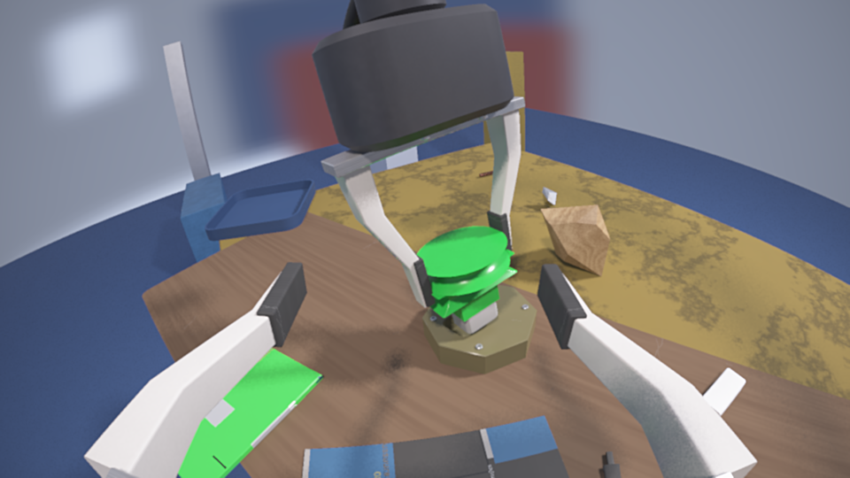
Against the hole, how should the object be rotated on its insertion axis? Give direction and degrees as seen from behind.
Anticlockwise 11°

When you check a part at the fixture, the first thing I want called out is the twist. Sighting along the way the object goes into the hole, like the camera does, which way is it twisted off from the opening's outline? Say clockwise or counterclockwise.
clockwise

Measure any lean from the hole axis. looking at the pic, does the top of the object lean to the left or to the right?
left

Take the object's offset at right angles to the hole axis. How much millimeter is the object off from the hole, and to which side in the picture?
6.0 mm to the right

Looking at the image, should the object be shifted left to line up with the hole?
Yes

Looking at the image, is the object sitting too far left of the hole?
No

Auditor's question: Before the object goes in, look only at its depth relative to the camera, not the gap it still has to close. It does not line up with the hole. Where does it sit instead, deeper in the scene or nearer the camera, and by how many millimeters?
Nearer the camera, 5.3 mm

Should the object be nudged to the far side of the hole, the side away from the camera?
Yes
